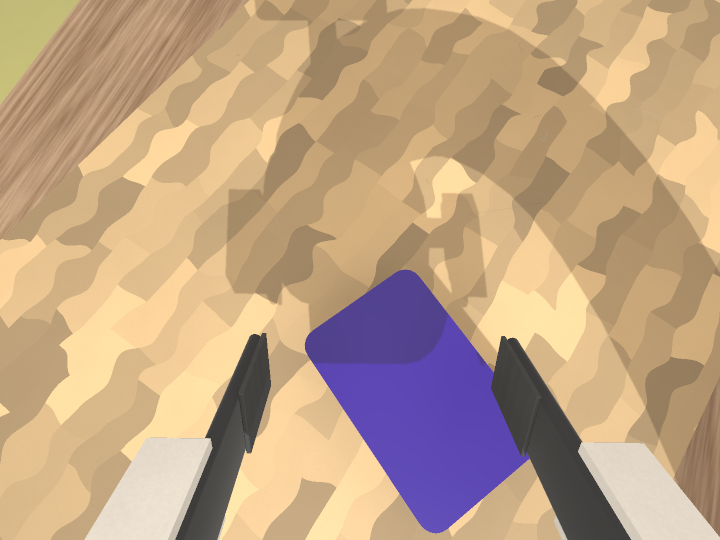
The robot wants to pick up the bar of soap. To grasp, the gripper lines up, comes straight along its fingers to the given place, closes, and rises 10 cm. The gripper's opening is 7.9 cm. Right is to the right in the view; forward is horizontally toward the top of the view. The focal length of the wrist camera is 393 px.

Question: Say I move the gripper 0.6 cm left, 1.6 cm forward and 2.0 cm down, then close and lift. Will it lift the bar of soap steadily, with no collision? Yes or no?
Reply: No

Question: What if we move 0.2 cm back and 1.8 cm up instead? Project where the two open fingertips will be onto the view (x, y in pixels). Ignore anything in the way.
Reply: [255, 364] and [517, 368]

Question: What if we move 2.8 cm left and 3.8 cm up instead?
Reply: [125, 352] and [438, 356]

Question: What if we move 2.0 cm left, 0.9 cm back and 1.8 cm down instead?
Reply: [224, 385] and [429, 388]

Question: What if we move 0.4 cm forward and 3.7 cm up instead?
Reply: [240, 336] and [543, 340]

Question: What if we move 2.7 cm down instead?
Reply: [282, 362] and [473, 365]

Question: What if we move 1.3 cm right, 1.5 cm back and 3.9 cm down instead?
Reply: [316, 399] and [498, 401]
